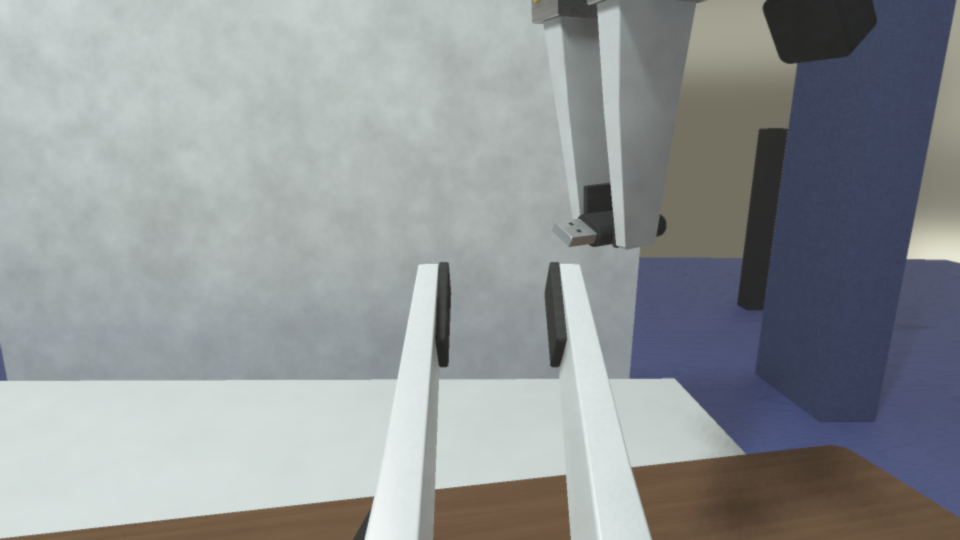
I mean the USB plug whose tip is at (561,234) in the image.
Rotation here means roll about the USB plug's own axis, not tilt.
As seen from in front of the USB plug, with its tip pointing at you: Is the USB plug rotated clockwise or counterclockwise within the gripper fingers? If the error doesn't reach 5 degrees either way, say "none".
clockwise

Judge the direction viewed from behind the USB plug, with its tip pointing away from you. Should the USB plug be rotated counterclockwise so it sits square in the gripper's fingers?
no

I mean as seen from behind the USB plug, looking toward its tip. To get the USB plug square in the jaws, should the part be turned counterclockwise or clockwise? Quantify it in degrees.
clockwise, 23 degrees
